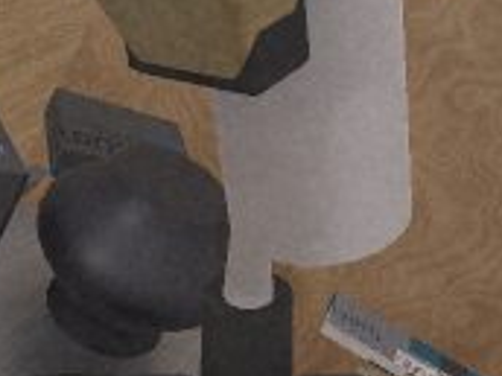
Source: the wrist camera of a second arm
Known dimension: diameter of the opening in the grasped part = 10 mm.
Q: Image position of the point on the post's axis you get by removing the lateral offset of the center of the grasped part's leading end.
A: (250, 192)

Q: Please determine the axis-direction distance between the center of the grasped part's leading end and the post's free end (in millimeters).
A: 1

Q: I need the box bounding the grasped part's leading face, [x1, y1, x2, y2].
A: [230, 170, 411, 269]

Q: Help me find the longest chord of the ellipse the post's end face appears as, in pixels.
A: 32

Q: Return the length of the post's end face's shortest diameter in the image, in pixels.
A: 15

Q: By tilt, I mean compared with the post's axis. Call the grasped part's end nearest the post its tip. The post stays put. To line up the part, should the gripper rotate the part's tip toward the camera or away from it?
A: Rotate the tip 2.5° toward the camera.

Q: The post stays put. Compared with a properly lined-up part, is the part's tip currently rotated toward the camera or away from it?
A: The tip is rotated 2.5° away from the camera.

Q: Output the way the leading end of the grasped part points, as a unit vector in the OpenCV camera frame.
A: [0.12, 0.90, 0.43]

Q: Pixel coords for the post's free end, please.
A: (250, 203)

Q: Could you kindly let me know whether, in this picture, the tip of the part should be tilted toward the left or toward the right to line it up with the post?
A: The tip should be tilted toward the left.

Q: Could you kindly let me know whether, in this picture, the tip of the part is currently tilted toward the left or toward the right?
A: The tip is tilted toward the right.

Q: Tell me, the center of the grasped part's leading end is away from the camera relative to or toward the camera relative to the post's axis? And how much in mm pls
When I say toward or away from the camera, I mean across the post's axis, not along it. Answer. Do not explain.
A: 3 mm toward

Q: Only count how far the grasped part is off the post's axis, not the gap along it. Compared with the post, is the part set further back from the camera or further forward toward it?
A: Further forward

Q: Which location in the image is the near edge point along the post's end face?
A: (249, 211)

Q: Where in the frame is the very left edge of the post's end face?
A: (234, 202)

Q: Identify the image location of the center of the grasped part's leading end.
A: (320, 215)

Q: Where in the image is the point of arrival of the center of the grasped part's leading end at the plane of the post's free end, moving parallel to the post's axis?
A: (319, 226)

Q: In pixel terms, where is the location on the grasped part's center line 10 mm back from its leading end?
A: (308, 99)

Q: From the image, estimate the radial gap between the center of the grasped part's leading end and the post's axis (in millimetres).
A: 6
